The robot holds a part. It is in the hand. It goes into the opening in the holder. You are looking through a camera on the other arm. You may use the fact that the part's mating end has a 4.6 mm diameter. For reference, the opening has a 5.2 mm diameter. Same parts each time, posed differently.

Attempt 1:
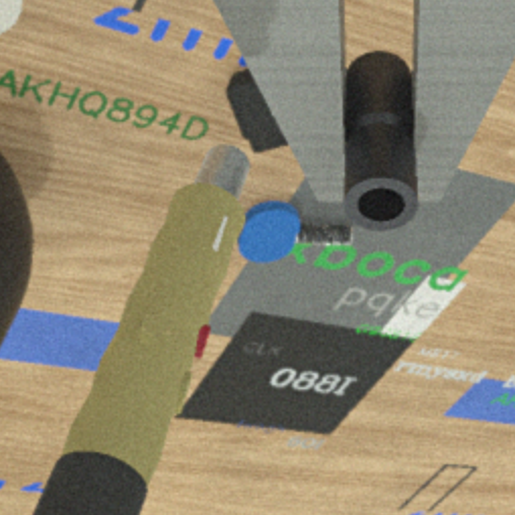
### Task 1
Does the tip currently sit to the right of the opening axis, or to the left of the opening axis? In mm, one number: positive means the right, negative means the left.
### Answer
-16.1
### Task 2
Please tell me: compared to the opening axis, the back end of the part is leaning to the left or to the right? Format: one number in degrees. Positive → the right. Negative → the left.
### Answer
-9
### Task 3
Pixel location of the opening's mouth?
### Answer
(381, 204)
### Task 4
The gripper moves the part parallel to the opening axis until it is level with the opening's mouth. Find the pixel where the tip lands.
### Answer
(231, 133)
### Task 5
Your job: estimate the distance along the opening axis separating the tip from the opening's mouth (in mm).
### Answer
4.2

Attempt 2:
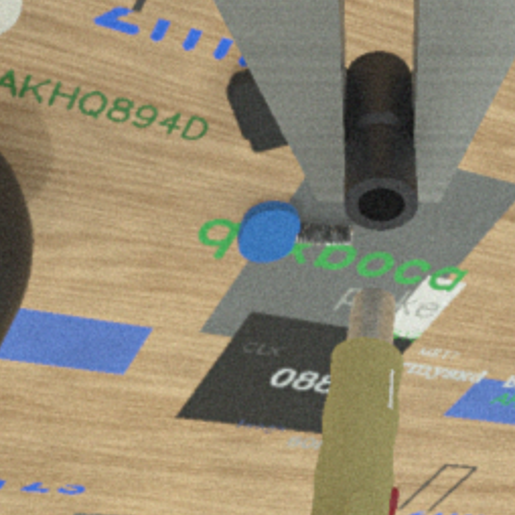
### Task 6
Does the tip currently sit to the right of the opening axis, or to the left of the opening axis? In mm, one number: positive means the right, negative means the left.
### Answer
-0.9
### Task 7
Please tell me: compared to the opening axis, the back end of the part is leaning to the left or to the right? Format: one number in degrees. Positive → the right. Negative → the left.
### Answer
-5
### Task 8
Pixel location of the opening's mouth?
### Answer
(381, 204)
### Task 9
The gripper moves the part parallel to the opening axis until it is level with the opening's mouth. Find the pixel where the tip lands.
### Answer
(373, 221)
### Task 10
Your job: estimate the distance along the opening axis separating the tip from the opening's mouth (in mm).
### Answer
11.6

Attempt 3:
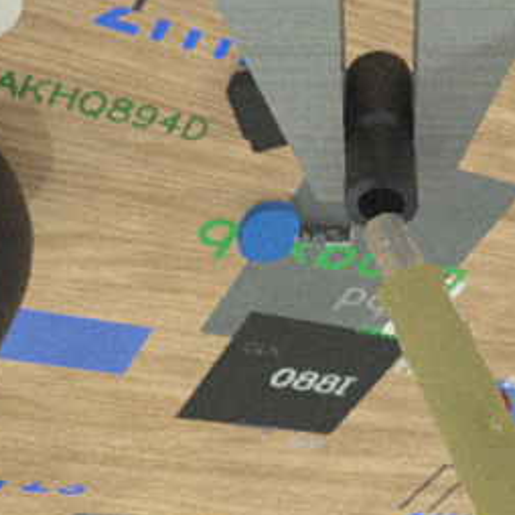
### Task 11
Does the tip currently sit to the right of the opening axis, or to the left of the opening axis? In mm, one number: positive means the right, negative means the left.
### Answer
+0.1
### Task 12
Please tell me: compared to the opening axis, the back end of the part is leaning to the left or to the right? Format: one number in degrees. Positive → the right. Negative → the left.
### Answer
+20
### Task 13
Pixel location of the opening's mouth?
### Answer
(381, 204)
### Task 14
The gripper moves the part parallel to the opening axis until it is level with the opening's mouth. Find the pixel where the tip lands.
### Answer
(382, 204)
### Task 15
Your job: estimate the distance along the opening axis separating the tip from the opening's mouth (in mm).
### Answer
3.2

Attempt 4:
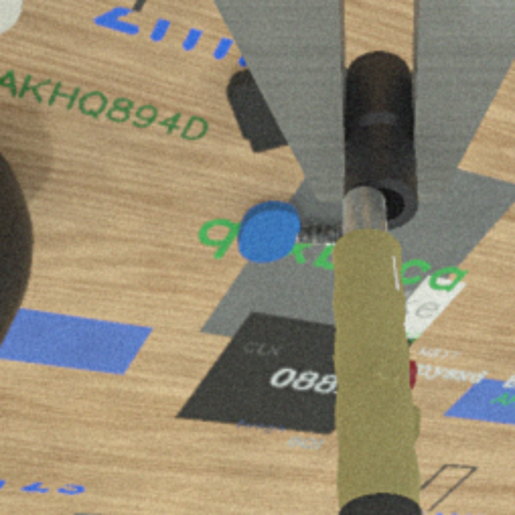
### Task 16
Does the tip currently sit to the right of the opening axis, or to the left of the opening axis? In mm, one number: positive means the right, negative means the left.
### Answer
-1.8
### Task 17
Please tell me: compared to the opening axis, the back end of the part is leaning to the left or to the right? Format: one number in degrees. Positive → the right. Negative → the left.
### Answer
+2
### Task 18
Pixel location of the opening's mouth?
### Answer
(381, 204)
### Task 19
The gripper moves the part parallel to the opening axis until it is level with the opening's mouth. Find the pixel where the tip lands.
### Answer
(364, 198)
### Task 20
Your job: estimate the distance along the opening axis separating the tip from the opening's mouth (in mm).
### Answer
0.4

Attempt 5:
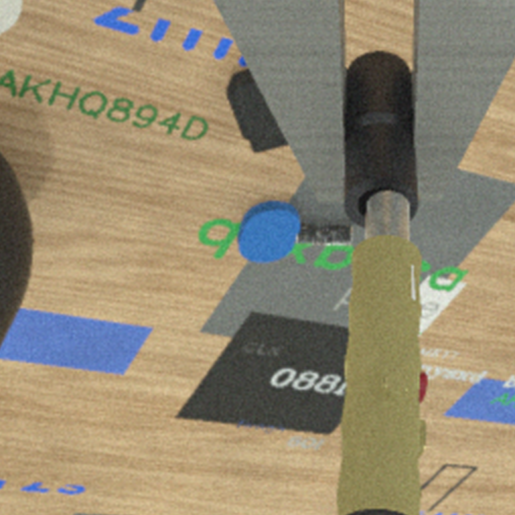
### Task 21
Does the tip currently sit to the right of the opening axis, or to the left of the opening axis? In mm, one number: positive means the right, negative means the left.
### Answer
+0.8
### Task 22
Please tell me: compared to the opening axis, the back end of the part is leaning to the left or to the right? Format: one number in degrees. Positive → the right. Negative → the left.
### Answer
-2
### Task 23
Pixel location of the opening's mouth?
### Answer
(381, 204)
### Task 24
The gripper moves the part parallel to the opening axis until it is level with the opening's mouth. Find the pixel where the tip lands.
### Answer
(388, 194)
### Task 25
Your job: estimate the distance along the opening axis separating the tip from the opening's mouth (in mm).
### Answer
1.6

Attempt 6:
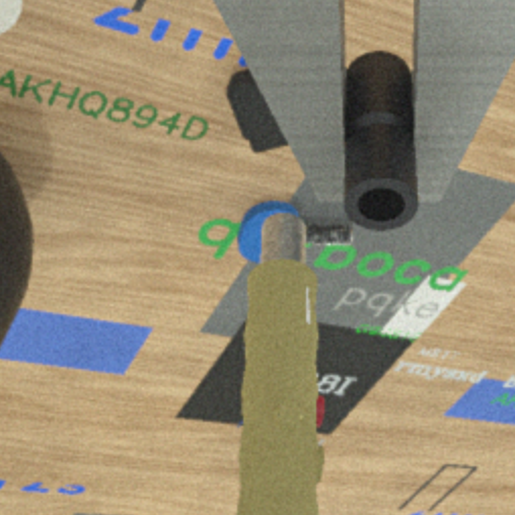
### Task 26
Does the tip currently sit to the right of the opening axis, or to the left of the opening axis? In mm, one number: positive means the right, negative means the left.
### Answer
-10.5
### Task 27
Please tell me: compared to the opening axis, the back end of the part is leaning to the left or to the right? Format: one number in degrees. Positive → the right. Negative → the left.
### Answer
+2
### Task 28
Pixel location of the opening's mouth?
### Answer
(381, 204)
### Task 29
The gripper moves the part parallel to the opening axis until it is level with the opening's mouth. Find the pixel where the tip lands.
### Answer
(284, 206)
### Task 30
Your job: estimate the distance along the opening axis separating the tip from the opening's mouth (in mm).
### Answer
3.0
